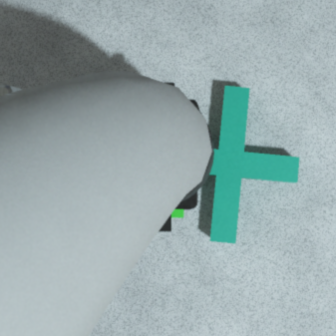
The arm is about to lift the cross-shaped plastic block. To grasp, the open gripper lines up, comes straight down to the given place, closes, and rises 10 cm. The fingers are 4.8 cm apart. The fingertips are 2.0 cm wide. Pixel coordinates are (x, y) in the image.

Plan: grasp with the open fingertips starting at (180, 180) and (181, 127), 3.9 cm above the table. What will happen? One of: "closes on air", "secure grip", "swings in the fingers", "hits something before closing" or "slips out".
closes on air
